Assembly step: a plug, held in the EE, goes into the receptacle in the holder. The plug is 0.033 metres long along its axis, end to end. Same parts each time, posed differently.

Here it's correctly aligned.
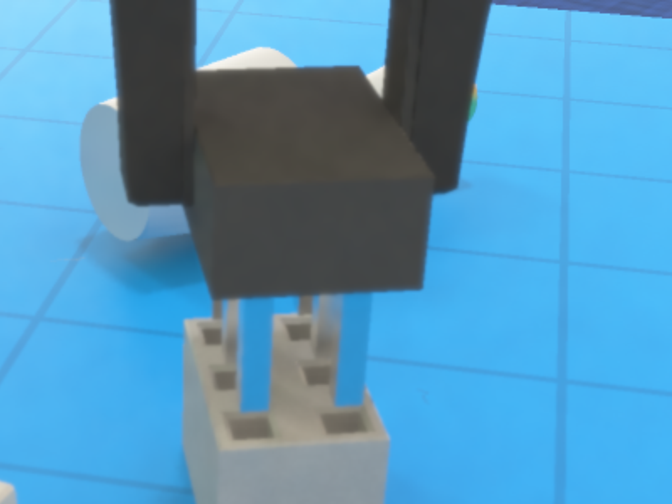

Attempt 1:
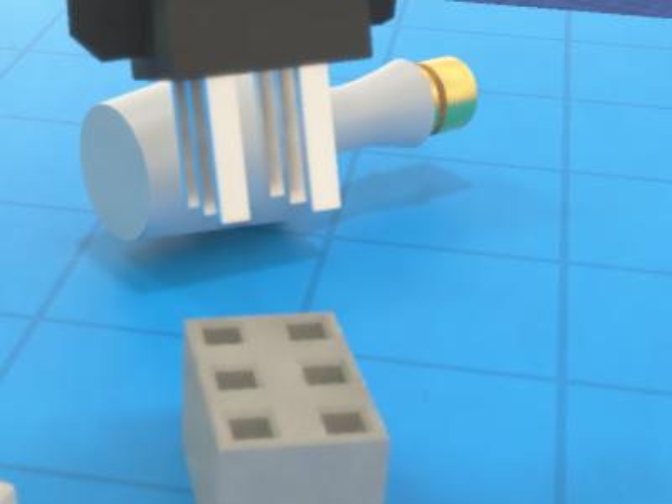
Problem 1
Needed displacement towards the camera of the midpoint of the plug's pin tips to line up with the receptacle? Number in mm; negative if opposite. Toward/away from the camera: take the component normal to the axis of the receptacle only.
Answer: 16
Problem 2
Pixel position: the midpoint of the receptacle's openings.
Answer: (280, 373)
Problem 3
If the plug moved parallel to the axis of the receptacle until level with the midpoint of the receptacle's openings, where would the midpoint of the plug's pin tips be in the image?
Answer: (253, 315)
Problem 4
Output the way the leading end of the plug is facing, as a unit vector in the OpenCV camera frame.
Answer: [0.11, 0.97, 0.23]

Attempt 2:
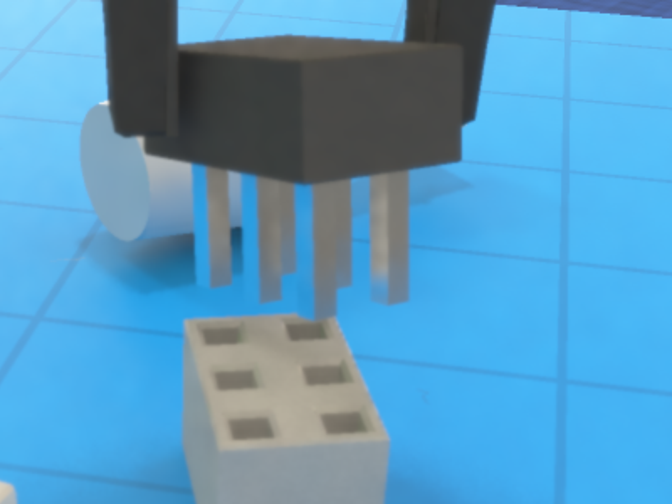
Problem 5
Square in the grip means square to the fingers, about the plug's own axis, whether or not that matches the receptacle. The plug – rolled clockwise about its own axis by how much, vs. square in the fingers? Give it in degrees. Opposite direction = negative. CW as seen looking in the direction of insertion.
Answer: -25
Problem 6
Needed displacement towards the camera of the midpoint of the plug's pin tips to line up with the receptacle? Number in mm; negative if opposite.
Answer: 10
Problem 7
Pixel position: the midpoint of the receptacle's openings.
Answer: (280, 373)
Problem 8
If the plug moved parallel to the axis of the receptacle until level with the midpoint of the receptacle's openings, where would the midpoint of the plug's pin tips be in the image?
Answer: (296, 338)
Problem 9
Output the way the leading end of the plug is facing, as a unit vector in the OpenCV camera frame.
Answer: [0.04, 0.95, 0.30]

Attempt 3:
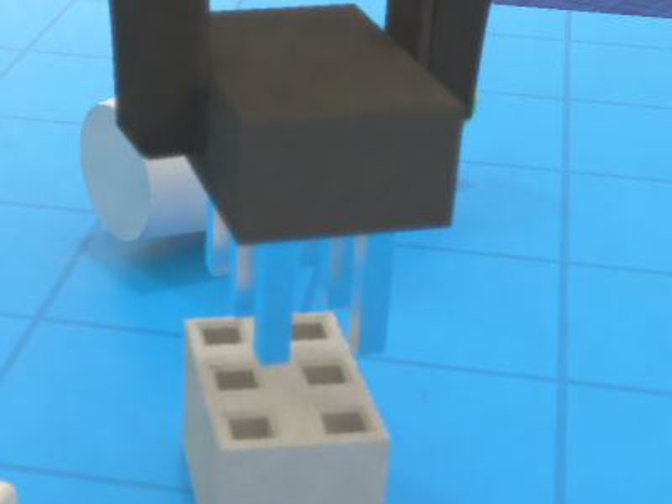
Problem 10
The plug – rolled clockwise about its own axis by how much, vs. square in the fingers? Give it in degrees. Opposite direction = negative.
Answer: 6
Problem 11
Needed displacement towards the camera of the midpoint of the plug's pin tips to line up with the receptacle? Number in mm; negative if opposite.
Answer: -4
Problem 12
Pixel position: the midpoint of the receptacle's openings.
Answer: (280, 373)
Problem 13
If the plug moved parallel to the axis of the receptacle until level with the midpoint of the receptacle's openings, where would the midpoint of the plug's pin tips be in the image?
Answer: (286, 388)
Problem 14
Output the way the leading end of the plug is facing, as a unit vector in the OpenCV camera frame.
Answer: [-0.02, 0.85, 0.53]

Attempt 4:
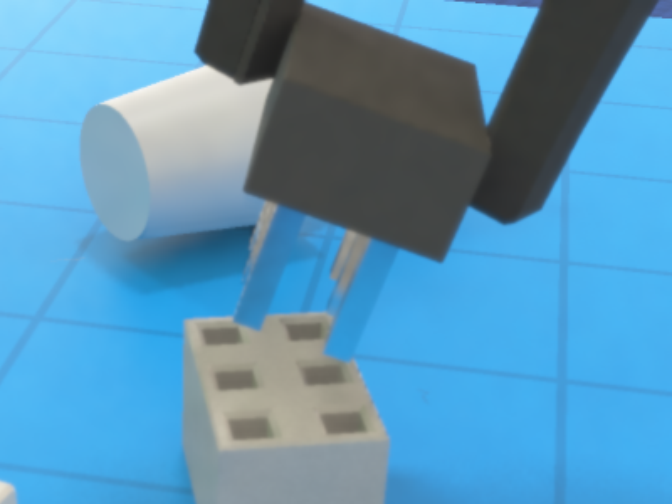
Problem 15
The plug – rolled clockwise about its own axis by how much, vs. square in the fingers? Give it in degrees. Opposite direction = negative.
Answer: -26
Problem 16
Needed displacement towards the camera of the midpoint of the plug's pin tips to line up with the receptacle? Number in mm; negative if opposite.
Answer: 5
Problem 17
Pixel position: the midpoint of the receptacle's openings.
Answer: (280, 373)
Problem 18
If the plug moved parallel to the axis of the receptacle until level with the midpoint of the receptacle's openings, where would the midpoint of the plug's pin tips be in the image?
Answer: (294, 355)
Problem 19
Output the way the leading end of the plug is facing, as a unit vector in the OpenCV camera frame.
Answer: [-0.32, 0.82, 0.47]
